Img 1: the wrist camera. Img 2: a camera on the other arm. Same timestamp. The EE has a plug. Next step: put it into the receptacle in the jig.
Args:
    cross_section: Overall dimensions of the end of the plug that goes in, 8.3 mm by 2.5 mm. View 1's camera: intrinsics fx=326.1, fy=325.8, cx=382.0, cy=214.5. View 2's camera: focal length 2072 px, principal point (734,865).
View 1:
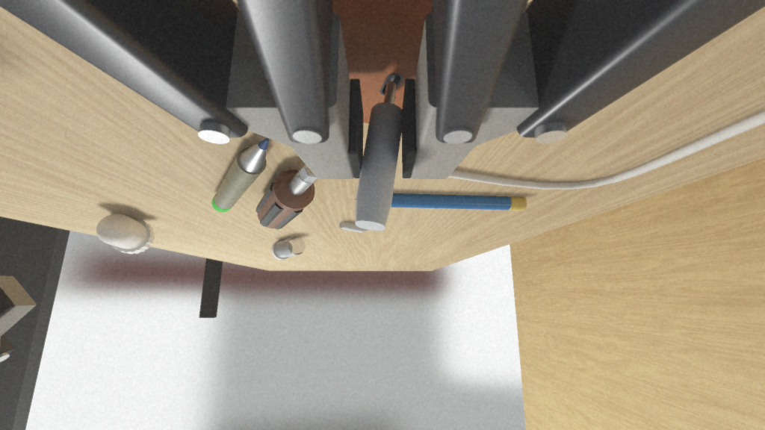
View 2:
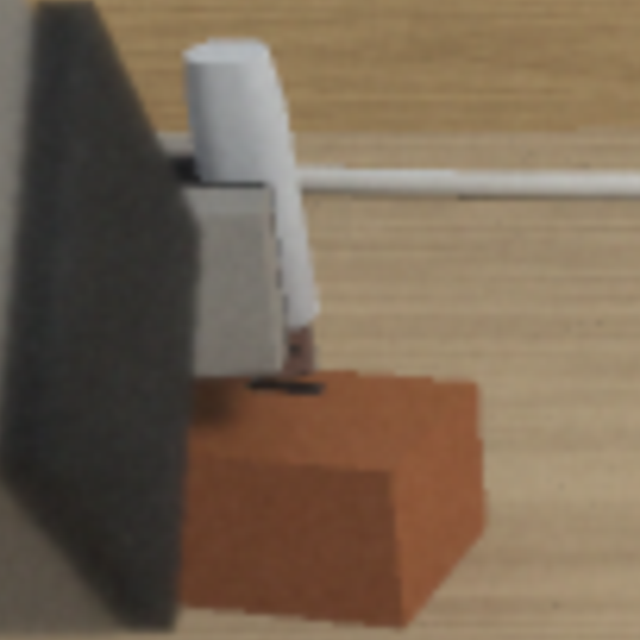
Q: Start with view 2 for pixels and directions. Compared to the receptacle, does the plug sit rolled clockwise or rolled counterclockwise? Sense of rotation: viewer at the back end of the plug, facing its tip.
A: counterclockwise
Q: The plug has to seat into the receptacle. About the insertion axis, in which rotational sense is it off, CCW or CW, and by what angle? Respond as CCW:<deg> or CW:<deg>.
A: CCW:17
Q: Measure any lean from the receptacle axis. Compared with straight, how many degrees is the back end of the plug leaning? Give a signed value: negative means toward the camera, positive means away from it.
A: -8°
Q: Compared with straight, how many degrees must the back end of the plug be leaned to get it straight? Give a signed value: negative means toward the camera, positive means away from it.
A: +8°
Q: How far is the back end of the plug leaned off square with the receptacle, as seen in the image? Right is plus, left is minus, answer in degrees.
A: -3°
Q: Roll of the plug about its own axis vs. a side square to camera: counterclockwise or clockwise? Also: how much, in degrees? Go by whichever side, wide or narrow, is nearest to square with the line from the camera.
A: Unclear from this view: probably between 22 deg clockwise and 18 deg counterclockwise. A closer look or another angle would help.
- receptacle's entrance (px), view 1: (391,85)
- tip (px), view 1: (391,90)
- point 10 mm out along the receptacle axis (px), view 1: (391,119)
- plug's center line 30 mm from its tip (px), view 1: (374,197)
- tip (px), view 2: (283,372)
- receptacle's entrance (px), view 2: (285,387)
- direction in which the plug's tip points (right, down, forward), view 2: [0.02, 0.76, 0.65]
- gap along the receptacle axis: 2 mm
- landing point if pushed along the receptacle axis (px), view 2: (285,387)
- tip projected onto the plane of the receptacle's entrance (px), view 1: (391,85)
